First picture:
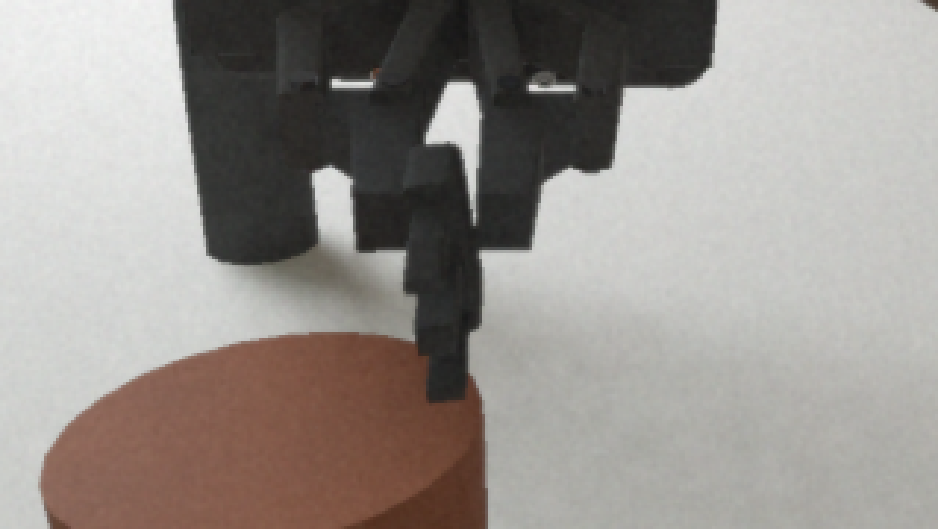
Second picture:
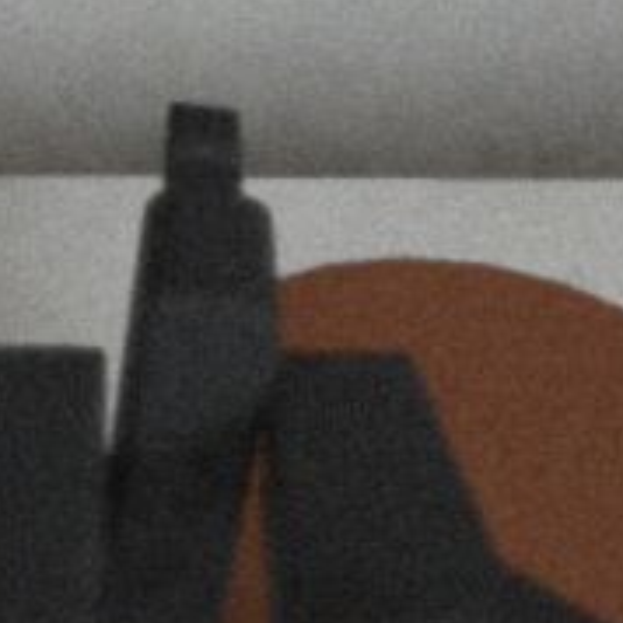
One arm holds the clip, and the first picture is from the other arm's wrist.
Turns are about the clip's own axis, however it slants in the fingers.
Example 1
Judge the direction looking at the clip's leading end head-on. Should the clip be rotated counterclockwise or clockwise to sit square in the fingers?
Clockwise

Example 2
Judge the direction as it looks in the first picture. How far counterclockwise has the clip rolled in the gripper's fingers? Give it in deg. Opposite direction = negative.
7
